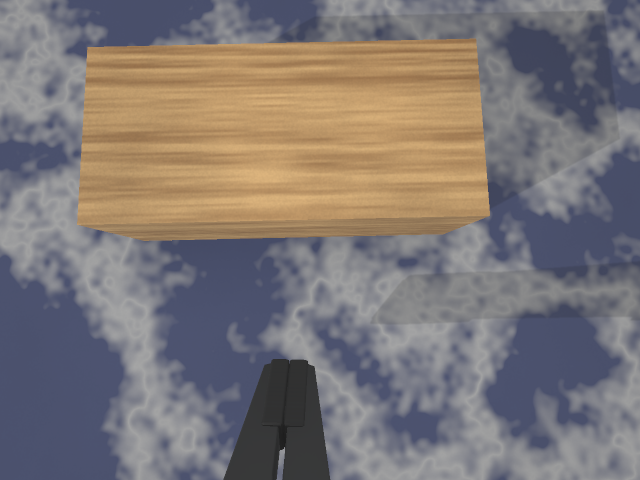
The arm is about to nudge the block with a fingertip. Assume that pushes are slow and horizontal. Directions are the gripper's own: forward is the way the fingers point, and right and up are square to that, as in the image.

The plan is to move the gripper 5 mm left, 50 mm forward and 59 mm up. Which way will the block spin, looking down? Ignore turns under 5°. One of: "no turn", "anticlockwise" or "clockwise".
no turn
